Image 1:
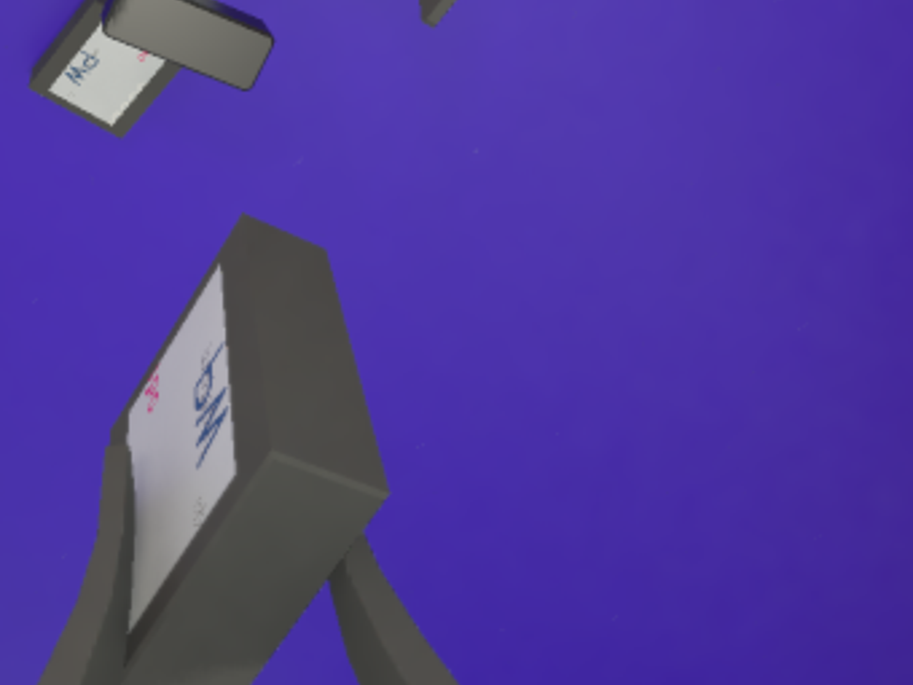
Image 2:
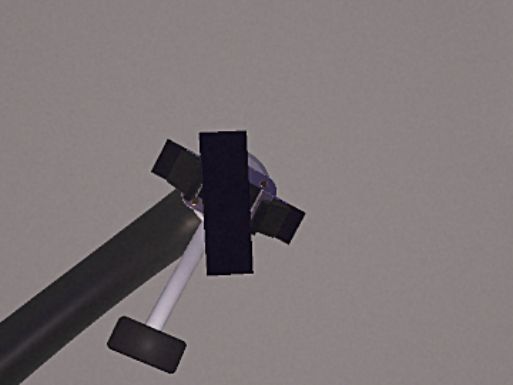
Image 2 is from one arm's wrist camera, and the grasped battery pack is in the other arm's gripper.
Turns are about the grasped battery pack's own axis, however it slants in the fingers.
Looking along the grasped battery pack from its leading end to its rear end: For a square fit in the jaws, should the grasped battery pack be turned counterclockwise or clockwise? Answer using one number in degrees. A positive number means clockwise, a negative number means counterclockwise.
+31
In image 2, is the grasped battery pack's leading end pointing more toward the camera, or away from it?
Toward
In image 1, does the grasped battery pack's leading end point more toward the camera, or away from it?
Away
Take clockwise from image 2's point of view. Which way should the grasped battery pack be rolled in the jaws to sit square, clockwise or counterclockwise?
Clockwise
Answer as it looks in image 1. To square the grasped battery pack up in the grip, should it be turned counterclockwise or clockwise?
Counterclockwise
